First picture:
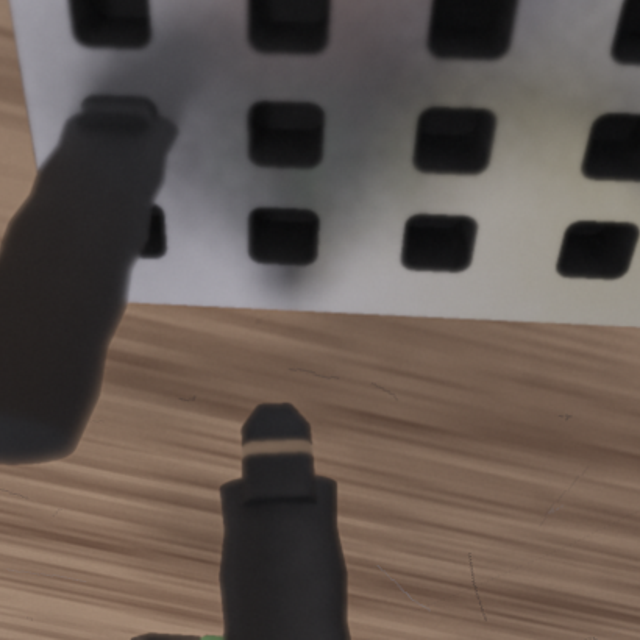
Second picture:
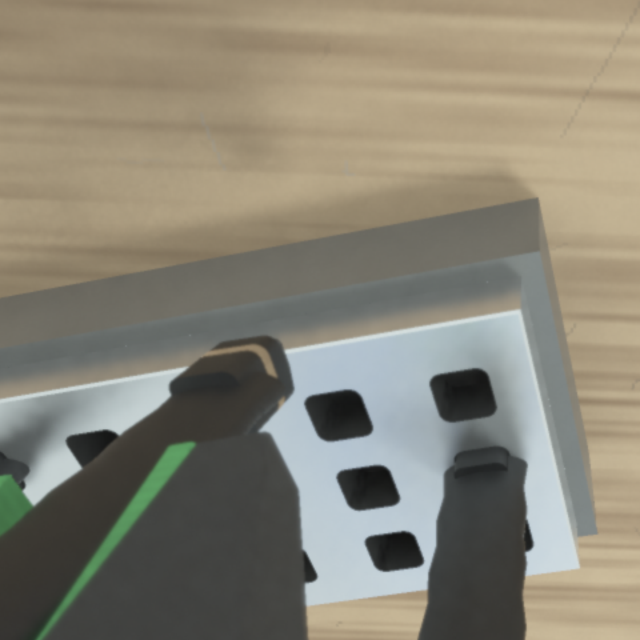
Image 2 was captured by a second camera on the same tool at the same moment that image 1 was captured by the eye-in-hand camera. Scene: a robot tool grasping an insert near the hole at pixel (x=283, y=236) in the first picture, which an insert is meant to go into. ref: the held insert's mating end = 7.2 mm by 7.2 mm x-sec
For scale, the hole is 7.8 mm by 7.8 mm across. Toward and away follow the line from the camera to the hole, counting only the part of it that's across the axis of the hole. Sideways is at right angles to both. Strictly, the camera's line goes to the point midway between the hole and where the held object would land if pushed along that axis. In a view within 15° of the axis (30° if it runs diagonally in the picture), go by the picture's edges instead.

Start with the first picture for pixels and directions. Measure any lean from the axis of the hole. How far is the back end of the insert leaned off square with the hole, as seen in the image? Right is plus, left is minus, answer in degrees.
6.0°
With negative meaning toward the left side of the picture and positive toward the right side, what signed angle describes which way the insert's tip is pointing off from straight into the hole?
-6.0°
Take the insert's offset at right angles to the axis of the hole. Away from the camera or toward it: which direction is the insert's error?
Away from the camera.
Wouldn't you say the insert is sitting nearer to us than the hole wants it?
No
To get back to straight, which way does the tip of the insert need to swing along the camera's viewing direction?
Away from the camera
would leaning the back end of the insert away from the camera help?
no
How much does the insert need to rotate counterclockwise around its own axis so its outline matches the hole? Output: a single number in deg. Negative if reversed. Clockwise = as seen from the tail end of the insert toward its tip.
-1.0
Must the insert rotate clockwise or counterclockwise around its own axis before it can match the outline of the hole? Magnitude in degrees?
1.0 degrees clockwise
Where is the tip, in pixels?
(274, 414)
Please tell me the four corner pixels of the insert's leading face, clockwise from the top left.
(255, 404), (293, 402), (293, 424), (256, 425)
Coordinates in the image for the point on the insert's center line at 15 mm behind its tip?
(281, 551)
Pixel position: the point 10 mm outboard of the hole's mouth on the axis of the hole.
(278, 297)
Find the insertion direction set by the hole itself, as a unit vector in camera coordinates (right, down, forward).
[0.07, -0.54, 0.84]
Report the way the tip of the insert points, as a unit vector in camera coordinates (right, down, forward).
[-0.03, -0.65, 0.76]
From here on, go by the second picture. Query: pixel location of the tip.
(269, 357)
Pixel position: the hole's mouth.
(339, 416)
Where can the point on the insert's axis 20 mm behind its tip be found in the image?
(158, 459)
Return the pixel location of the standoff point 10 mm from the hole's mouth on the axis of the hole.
(319, 466)
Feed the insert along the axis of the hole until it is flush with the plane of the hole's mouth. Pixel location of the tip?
(297, 310)
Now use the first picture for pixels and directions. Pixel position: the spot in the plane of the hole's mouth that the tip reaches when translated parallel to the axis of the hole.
(279, 344)
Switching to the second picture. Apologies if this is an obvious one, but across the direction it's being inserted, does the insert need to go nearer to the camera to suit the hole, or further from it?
further
